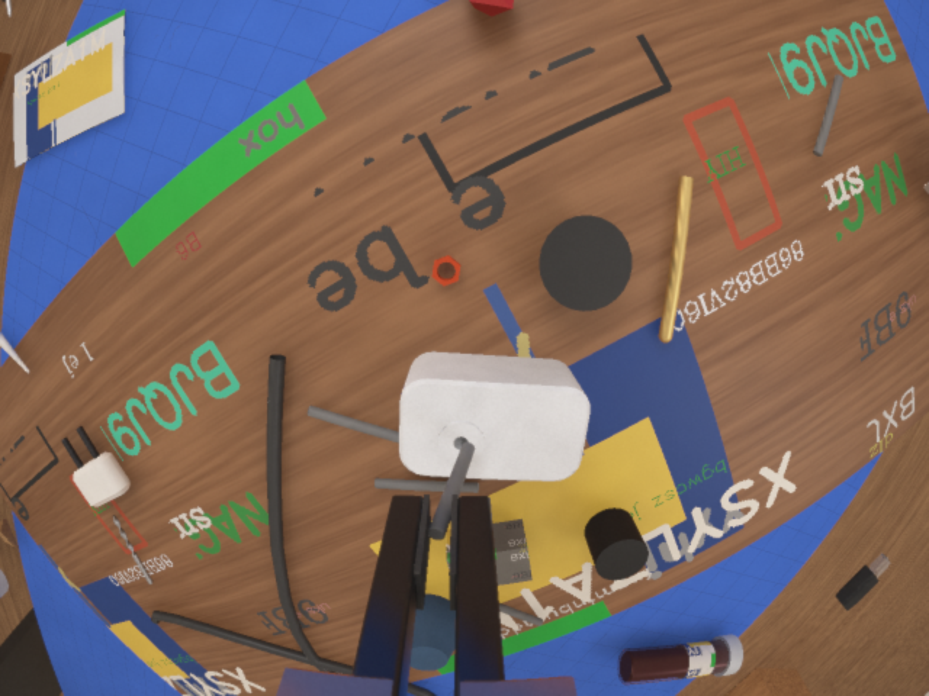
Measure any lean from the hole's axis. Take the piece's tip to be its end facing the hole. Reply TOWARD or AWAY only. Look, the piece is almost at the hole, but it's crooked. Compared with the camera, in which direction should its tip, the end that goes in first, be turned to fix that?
AWAY
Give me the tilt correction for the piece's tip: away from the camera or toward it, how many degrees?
Away from the camera, 2°
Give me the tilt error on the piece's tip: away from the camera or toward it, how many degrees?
Toward the camera, 2°
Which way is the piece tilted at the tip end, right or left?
Right
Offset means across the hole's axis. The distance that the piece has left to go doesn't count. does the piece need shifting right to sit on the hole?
no
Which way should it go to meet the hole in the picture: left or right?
Left
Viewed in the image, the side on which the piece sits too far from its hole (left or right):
Right
